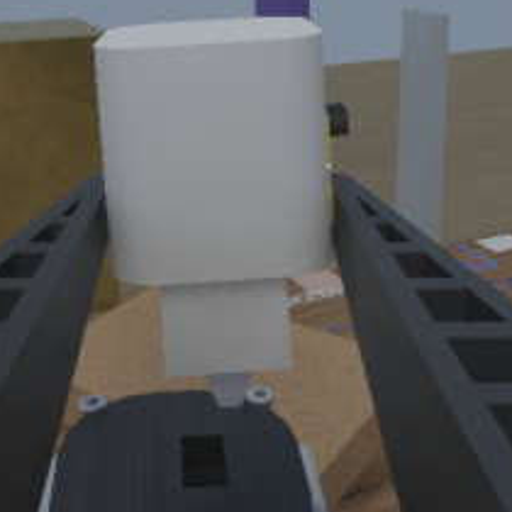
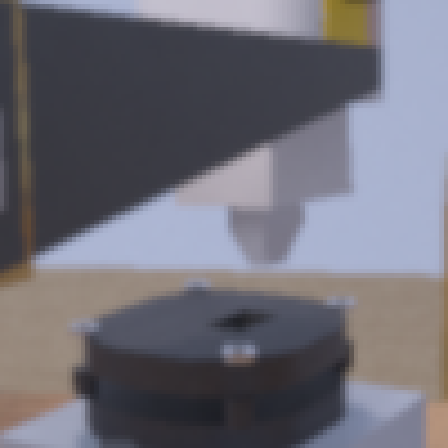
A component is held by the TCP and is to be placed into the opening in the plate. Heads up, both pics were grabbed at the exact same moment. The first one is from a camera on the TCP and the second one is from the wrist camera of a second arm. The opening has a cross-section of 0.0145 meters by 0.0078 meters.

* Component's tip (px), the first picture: (230, 396)
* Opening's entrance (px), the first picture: (203, 459)
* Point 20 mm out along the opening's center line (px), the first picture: (203, 355)
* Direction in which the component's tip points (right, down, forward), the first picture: [0.06, 0.99, 0.11]
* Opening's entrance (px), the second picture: (242, 320)
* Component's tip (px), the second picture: (267, 263)
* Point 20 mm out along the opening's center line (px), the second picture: (241, 216)
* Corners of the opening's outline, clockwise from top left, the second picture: (205, 325), (243, 309), (279, 314), (241, 331)
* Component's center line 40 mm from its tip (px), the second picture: (260, 48)
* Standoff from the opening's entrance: 11.3 mm
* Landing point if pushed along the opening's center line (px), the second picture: (268, 321)
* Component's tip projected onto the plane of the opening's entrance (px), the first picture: (229, 454)
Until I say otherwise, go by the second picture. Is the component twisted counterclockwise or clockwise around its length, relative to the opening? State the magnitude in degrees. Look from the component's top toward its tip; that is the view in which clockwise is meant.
Clockwise, 3°
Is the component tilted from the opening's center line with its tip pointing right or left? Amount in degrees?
Right, 1°
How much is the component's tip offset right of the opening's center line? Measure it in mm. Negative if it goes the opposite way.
4.8
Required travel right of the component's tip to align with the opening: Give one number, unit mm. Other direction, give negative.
-4.8
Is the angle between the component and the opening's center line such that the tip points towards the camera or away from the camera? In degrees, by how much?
Towards, 4°
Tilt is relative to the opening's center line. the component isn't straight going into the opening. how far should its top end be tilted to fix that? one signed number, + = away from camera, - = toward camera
-4°
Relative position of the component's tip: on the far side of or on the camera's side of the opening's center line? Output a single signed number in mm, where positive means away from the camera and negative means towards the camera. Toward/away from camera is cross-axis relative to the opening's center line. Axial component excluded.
-1.3
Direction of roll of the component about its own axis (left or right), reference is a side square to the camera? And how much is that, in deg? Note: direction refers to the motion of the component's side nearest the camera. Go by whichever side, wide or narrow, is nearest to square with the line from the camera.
Left, 32°
